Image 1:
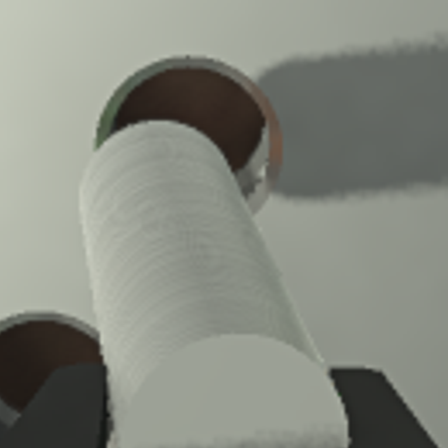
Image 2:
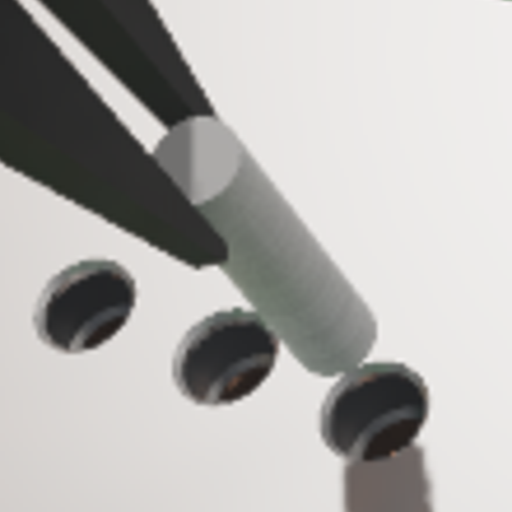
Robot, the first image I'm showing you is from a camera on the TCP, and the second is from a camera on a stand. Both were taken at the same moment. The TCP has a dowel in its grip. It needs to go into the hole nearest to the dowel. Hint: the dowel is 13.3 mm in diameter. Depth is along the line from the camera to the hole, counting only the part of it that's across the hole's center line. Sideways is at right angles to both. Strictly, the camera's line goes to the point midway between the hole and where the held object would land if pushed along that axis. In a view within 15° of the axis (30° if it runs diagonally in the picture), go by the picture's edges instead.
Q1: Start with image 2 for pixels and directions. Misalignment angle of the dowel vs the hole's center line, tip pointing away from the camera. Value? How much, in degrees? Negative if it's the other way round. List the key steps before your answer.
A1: If it were straight, the dowel would be seen about 37° from end-on
It's seen about 32° from end-on
Its rear end leans 37 - 32 = 5° closer to the camera, so its tip points farther from the camera
=> 5

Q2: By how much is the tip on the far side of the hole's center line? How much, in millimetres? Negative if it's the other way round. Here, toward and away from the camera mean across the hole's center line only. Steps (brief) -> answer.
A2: Image 2: tip at (334, 335), hole at (374, 411)
Image 1: tip at (157, 197), hole at (188, 149)
Let g be the gap along the axis, d the offset away from image 2's camera, and s the offset to the right in image 2
s ≈ 1.1 mm
In image 2 it looks 12.4 mm out along the axis: 0.59 g + 0.81 d = 12.4
In image 1 it looks -2.4 mm across the axis (right is positive): -0.84 d - 0.54 s = -2.4
Solving: g = 18.1 mm, d = 2.2 mm
=> 2.2
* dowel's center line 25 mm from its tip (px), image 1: (184, 285)
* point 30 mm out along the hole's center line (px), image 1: (182, 234)
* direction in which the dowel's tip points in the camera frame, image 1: [-0.10, -0.08, 0.99]
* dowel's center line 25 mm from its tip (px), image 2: (275, 261)
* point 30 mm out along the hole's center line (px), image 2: (307, 307)
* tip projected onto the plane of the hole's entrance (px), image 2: (373, 397)
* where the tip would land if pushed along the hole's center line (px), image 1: (163, 149)

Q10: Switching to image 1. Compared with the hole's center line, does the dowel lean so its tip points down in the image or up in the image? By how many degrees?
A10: 0 degrees
